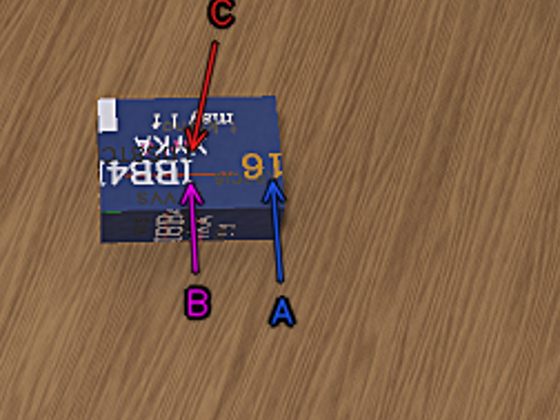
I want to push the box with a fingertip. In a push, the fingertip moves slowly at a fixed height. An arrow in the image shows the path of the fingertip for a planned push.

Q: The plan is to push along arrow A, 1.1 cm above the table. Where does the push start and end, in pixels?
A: From (280, 280) to (272, 182)

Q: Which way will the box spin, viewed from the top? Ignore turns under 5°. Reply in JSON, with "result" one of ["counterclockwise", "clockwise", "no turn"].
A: {"result": "counterclockwise"}
